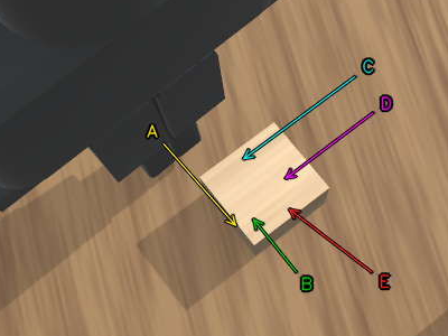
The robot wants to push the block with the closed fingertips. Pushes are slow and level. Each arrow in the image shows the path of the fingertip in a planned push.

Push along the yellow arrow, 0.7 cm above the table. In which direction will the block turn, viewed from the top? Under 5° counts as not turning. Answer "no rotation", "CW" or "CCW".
CCW
